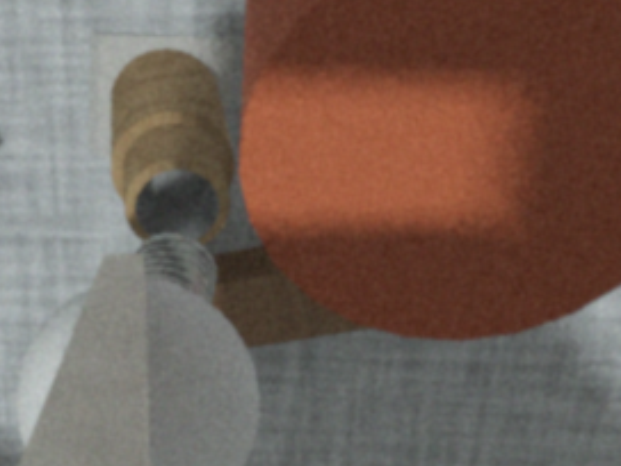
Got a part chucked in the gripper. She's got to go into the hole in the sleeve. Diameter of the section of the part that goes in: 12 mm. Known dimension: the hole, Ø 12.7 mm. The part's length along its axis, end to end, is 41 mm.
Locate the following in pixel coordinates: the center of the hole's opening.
[177, 207]

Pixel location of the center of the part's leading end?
[173, 269]

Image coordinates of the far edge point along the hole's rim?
[180, 243]

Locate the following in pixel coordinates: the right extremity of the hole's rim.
[219, 202]

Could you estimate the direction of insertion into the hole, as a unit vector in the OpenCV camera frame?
[0.04, -0.49, 0.87]

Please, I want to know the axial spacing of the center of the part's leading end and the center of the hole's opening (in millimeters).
17.1

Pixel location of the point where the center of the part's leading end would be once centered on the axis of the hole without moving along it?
[184, 268]

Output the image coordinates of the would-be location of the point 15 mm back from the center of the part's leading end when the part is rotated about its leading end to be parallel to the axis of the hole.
[180, 334]

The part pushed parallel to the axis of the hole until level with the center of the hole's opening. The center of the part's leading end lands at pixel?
[167, 208]

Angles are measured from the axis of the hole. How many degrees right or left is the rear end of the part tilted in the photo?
12° left.

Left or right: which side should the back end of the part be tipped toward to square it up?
Right
